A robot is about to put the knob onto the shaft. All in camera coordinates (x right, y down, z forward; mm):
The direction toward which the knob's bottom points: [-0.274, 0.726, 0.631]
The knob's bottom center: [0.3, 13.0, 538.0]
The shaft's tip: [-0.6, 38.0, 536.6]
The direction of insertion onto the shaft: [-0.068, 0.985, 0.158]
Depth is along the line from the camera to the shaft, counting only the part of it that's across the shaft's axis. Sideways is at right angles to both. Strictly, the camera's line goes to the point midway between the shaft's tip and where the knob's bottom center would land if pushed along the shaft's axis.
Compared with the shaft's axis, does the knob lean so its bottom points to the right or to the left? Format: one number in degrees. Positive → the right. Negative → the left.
-13
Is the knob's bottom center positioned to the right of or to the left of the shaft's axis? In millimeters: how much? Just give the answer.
Left, 1 mm
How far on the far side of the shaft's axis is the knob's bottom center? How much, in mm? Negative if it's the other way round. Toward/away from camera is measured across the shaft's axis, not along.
5
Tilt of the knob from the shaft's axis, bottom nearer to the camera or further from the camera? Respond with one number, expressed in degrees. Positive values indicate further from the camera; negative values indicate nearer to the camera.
31
